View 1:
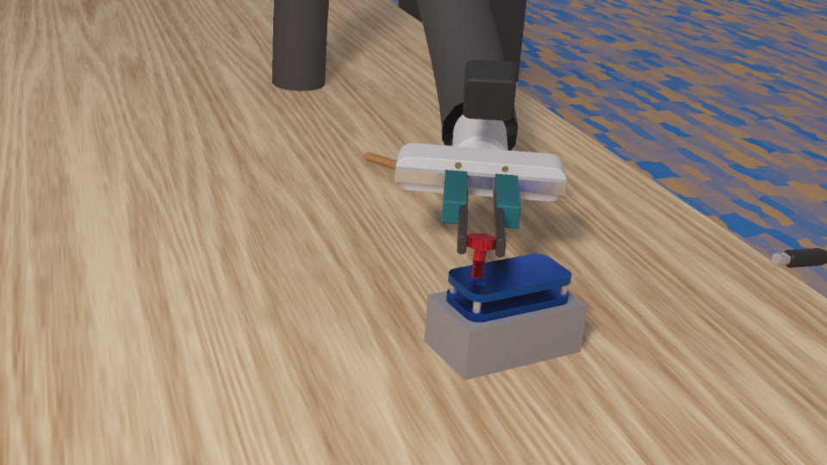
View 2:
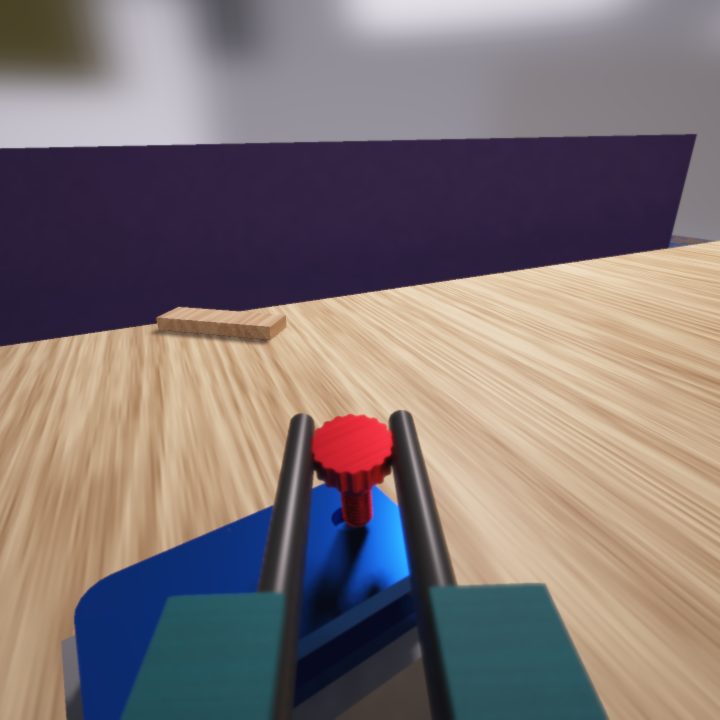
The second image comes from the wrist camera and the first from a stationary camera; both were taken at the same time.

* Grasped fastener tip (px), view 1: [476, 277]
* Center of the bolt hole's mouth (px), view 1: [480, 281]
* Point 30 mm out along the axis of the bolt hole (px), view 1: [484, 238]
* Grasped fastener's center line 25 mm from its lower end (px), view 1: [481, 238]
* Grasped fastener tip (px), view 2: [357, 514]
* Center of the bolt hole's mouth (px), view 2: [348, 517]
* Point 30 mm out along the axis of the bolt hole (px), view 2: [344, 420]
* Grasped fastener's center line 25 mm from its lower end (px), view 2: [352, 445]
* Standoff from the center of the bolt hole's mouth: 2.4 mm
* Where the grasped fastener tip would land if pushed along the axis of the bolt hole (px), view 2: [357, 522]
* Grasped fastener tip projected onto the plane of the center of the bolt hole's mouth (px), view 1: [476, 280]
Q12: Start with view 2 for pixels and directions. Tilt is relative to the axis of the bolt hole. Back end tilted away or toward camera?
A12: toward
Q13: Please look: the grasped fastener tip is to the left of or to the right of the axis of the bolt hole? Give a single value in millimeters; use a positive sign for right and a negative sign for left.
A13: 2.3
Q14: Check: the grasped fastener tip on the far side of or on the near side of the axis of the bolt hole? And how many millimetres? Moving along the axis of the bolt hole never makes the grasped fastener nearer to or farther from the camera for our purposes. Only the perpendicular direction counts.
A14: Near side, 1.7 mm
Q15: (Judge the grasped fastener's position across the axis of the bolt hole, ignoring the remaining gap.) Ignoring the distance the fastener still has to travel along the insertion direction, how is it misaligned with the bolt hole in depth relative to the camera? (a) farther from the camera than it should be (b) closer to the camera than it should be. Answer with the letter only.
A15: b
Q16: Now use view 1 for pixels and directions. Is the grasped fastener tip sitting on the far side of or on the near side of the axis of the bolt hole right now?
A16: Far side
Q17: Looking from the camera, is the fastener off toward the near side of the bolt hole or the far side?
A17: Far side
